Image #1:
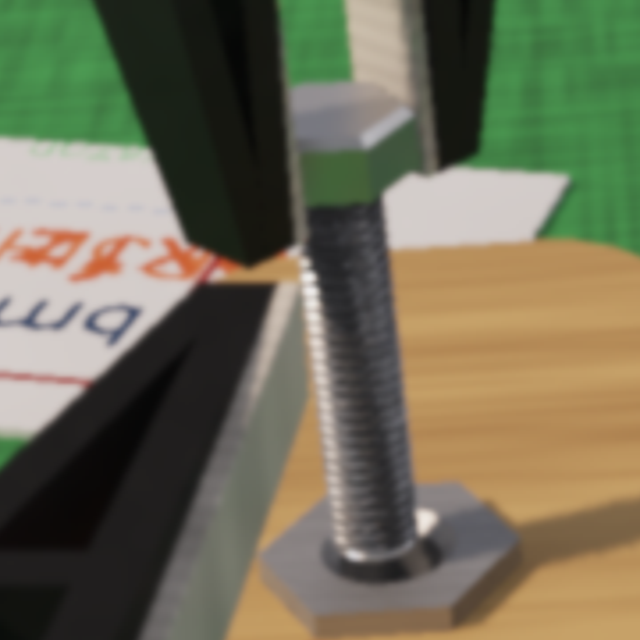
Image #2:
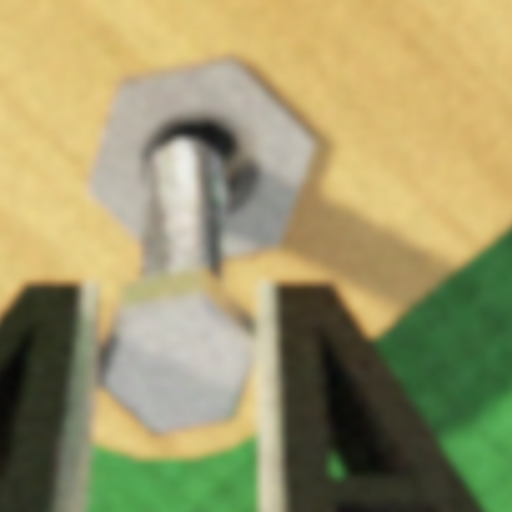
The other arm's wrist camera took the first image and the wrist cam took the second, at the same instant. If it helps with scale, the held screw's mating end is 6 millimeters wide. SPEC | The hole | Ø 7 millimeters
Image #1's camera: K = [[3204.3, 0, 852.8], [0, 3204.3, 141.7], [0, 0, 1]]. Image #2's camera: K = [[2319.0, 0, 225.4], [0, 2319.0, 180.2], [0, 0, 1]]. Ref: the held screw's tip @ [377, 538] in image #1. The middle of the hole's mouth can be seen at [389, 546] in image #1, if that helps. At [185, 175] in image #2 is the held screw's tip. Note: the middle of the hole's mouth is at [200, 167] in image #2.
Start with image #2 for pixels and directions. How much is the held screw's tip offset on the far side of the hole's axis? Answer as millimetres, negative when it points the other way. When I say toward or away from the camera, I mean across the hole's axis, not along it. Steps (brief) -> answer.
Image #2: tip at [185, 175], hole at [200, 167]
Image #1: tip at [377, 538], hole at [389, 546]
Let g be the gap along the axis, d the offset away from image #2's camera, and s the offset to the right in image #2
s ≈ -1.1 mm
In image #2 it looks 0.6 mm out along the axis: 0.38 g + 0.93 d + 0.01 s = 0.6
In image #1 it looks 0.6 mm out along the axis: 0.84 g - 0.43 d + 0.33 s = 0.6
Solving: g = 1.2 mm, d = 0.2 mm
So: 0.2
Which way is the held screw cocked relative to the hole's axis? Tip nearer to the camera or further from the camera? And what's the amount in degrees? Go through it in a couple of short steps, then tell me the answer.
If it were straight, the held screw would be seen about 22° from end-on
It's seen about 22° from end-on
Its back end leans 22 - 22 = 0°
So: 0°
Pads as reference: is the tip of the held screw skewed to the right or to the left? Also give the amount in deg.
0°
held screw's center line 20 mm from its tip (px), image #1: [347, 278]
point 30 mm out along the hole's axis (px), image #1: [344, 151]
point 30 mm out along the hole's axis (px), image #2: [195, 343]
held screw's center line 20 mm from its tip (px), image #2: [181, 287]
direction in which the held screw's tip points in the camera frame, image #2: [0.00, -0.38, 0.92]
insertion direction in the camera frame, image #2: [0.00, -0.38, 0.92]
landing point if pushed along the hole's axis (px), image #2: [186, 169]
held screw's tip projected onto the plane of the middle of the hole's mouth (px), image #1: [379, 554]
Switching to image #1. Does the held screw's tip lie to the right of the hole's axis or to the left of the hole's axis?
left
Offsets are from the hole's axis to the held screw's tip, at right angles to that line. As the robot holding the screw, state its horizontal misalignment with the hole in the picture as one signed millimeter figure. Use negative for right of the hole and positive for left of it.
+0.7 mm
